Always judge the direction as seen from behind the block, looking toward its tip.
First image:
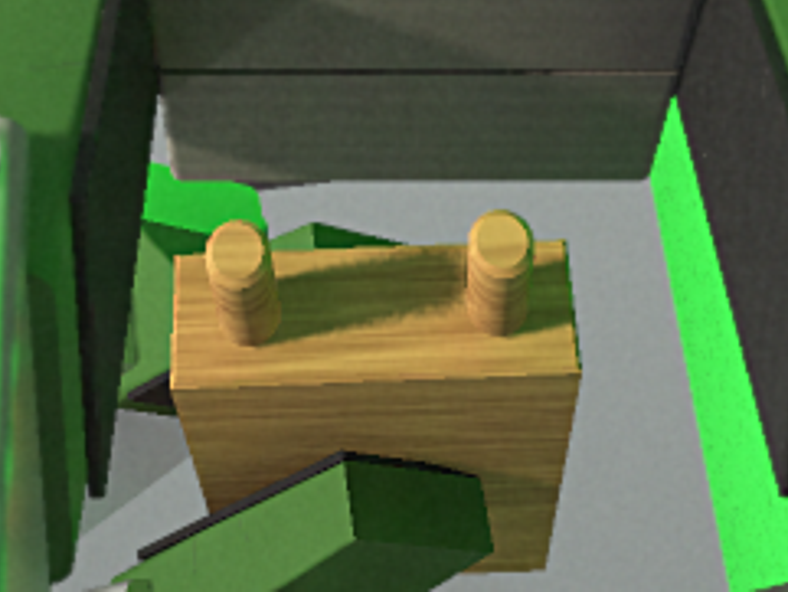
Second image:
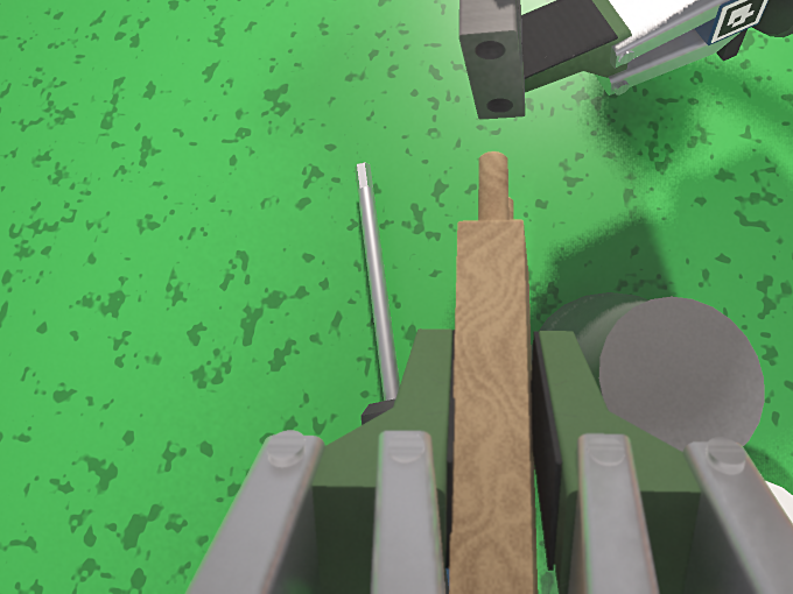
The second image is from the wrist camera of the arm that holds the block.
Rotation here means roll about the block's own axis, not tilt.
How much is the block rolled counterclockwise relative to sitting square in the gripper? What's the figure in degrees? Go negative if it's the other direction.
7
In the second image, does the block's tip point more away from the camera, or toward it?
away
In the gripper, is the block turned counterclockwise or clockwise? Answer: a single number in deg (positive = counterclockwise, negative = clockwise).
7
